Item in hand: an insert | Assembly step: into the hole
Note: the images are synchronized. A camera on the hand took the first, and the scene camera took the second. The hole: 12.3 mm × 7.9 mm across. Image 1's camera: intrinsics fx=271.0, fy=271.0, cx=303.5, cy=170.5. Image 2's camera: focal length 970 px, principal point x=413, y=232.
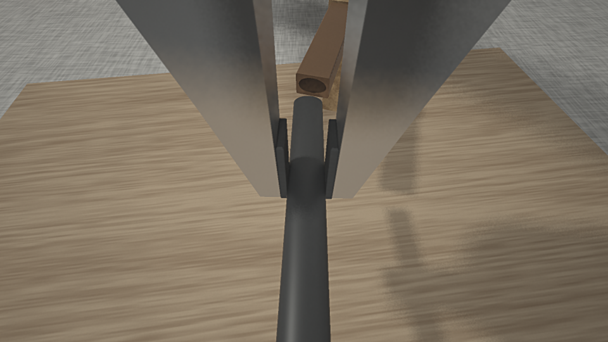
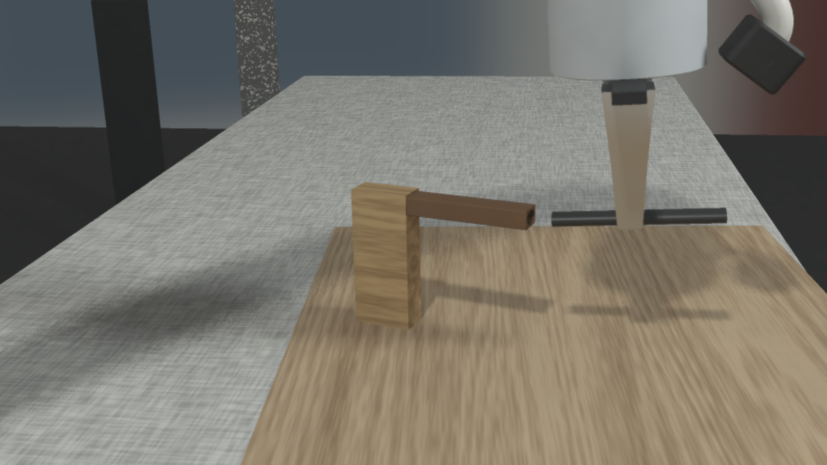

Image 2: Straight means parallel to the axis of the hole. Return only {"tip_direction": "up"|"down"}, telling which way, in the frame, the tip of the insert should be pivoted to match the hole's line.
{"tip_direction": "up"}

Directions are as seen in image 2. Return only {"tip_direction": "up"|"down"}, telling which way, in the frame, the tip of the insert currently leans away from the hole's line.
{"tip_direction": "down"}

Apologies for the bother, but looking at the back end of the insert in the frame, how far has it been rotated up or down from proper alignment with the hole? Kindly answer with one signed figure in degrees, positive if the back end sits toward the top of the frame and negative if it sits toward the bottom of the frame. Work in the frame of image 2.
+8.1°

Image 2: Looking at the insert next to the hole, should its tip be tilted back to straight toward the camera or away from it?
Its tip should be tilted back away from the camera.

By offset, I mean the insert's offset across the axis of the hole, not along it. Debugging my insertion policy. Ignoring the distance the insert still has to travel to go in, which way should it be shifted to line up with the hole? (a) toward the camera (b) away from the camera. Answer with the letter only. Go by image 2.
a
